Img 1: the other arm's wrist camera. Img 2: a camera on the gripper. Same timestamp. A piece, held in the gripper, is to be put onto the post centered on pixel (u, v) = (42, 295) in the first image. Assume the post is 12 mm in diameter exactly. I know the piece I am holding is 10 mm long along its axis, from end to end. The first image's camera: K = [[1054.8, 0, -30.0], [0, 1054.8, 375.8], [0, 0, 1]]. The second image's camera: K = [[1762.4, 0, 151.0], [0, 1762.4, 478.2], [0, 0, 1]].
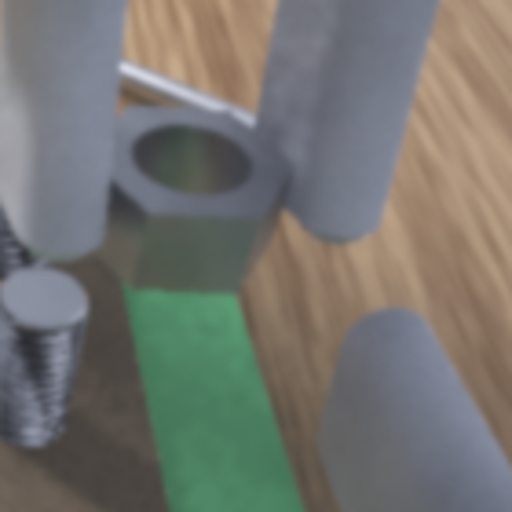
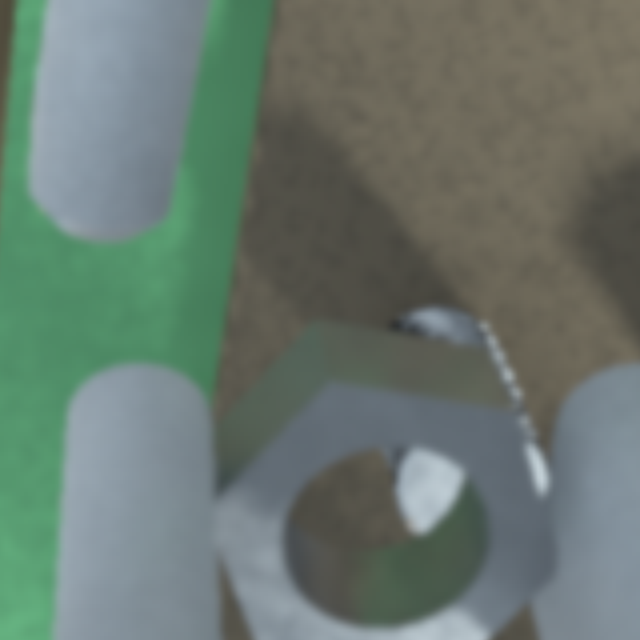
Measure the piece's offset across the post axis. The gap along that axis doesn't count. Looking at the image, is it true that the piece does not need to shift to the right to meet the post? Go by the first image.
Yes
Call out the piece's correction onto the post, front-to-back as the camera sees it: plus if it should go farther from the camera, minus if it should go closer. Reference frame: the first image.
+5.6 mm
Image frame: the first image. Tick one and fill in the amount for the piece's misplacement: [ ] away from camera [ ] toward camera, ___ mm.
Toward camera, 5.6 mm
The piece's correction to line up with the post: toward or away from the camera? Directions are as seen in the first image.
Away
